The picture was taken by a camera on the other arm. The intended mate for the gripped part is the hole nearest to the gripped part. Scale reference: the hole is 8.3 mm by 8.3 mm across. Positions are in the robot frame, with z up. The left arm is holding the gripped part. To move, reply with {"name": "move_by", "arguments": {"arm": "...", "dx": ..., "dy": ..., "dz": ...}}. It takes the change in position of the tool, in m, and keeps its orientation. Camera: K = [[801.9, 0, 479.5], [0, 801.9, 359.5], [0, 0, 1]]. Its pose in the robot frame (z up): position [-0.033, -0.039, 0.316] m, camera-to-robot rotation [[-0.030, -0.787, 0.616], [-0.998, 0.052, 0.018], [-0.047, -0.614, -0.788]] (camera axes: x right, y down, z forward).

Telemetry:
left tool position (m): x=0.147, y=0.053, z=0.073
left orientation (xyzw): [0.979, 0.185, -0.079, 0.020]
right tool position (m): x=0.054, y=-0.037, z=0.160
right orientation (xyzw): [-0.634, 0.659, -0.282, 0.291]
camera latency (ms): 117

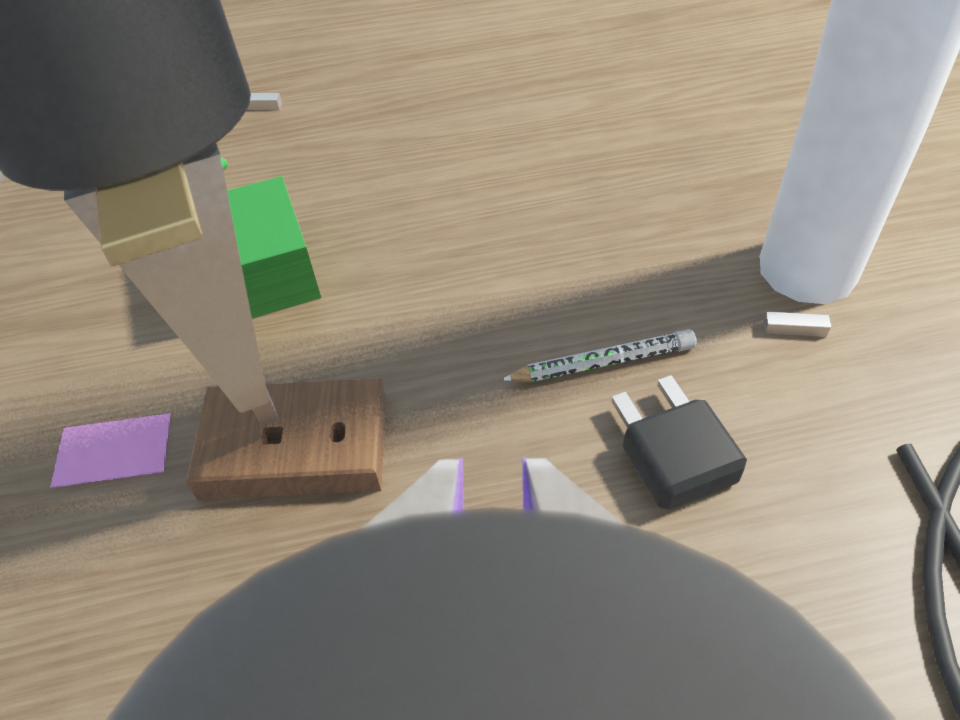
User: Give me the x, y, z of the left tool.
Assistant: x=0.147, y=0.053, z=0.073

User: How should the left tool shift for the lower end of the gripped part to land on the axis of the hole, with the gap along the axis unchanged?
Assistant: {"name": "move_by", "arguments": {"arm": "left", "dx": -0.003, "dy": 0.000, "dz": 0.000}}

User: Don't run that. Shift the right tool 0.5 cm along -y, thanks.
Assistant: {"name": "move_by", "arguments": {"arm": "right", "dx": 0.000, "dy": -0.005, "dz": 0.000}}
